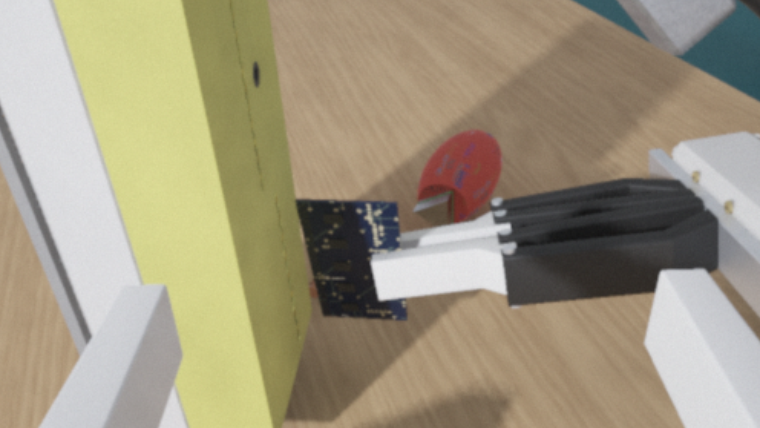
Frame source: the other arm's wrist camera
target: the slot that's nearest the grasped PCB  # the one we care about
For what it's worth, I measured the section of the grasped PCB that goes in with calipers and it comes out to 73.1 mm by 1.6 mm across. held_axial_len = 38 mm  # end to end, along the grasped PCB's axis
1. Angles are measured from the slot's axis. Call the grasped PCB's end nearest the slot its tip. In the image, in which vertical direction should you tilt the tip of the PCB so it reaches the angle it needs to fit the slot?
Down
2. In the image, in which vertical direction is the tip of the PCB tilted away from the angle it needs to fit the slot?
Up
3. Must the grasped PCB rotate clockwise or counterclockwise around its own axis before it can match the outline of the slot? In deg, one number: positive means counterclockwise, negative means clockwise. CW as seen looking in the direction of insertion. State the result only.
-13.5
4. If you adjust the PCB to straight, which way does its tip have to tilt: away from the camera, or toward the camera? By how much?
Toward the camera, 1.9 degrees
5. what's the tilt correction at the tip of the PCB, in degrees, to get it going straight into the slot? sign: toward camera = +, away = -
+1.9°
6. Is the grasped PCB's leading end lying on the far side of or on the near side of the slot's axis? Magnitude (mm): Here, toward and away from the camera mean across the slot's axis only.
Unclear from this view: somewhere between 4 mm to the near side and 7 mm to the far side. I'd look again from closer, or from another side.
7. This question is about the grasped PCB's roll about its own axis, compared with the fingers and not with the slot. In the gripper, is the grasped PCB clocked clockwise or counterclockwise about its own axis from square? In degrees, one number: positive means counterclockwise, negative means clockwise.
25.5
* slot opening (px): [288, 271]
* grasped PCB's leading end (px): [310, 262]
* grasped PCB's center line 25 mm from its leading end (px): [370, 265]
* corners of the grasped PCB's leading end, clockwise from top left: [296, 201], [322, 311], [322, 314], [295, 204]
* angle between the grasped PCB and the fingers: 10.6 deg
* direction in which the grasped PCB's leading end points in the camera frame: [-0.99, -0.04, 0.13]
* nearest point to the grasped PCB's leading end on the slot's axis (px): [308, 272]
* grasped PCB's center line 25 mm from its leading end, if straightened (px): [371, 263]
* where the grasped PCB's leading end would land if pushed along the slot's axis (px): [290, 262]
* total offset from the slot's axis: 5 mm
